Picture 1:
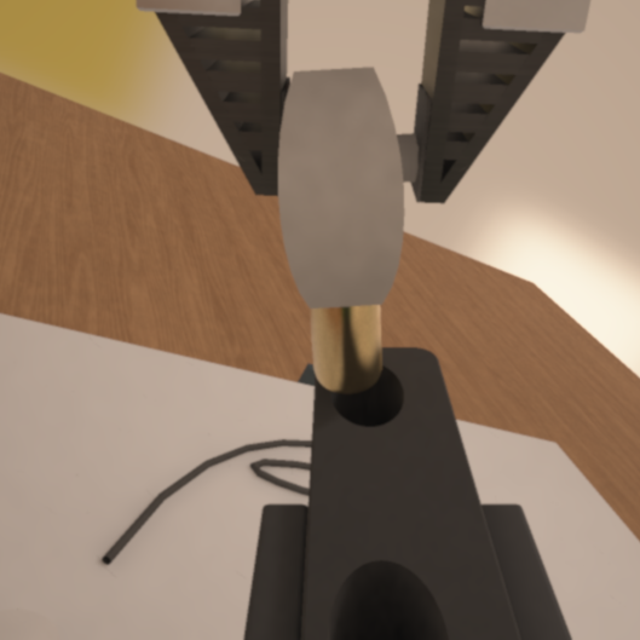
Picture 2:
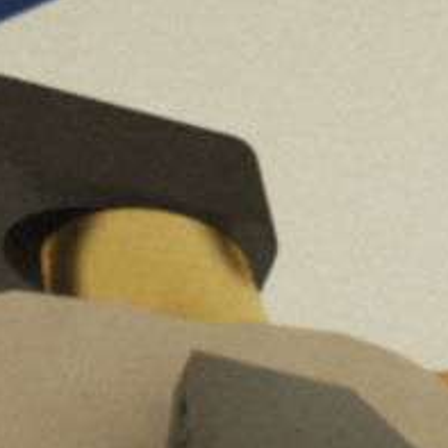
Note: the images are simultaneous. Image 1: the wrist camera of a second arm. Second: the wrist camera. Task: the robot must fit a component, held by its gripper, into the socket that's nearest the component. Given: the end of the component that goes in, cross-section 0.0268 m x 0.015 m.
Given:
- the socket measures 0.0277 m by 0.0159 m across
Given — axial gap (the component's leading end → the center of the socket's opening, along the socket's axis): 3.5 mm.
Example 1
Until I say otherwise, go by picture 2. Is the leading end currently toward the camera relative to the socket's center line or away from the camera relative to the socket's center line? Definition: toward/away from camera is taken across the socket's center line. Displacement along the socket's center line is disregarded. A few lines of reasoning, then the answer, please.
Picture 2: leading end at (146, 258), socket at (109, 261)
Picture 1: leading end at (347, 368), socket at (367, 391)
Let g be the gap along the axis, d the offset away from picture 2's camera, and s the offset to the right in picture 2
s ≈ 4.8 mm
In picture 2 it looks -0.2 mm out along the axis: 0.58 g + 0.81 d - 0.02 s = -0.2
In picture 1 it looks 4.8 mm out along the axis: 0.86 g + 0.19 d + 0.47 s = 4.8
Solving: g = 3.5 mm, d = -2.7 mm
Answer: Toward
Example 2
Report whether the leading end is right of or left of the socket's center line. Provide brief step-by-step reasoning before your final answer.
Leading end at (146, 258), socket at (109, 261)
Gap along the axis ≈ 3.5 mm
Pushed straight in, it lands at (146, 242)
Its miss has a component of 37.5 px right
Scale that way ≈ 7.73 px/mm
Offset = 37.5 / 7.73 = 4.9 mm
Answer: Right
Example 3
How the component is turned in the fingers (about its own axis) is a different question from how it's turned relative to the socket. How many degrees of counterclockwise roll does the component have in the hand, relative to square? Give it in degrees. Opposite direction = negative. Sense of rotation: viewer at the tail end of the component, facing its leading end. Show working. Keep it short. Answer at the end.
Across its leading end, its midline runs from (49, 244) to (237, 272)
Square in the fingers, that would run from (49, 243) to (237, 272)
So it's rolled about 1° counterclockwise
Answer: +1
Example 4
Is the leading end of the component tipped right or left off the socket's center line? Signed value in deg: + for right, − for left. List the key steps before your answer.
Leading end at (146, 258)
20 mm back along its center line: (171, 357)
If it were straight, that would be at (153, 362)
The difference has a component of 18.7 px right
At about 8.98 px/mm, that's 18.7 / 8.98 = 2.1 mm
Its tail end leans asin(2.1 / 20) = 6° that way, so its leading end points left
Answer: -6
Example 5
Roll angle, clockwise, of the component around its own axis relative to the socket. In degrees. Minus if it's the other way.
-1
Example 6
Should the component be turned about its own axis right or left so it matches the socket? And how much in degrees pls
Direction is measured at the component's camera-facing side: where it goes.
Right, 1°
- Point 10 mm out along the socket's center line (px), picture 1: (367, 350)
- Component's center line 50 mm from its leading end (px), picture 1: (335, 134)
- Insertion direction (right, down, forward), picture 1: [0.00, 0.91, 0.41]
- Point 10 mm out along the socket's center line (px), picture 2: (109, 308)
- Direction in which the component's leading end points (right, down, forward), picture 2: [-0.27, -0.48, 0.83]
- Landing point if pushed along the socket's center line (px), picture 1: (347, 382)
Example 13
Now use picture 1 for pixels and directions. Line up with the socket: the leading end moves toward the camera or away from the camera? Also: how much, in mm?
Toward, 3.6 mm
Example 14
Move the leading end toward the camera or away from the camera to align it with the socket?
Toward
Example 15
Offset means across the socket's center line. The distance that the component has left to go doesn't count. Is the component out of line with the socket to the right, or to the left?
left
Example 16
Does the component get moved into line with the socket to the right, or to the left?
right
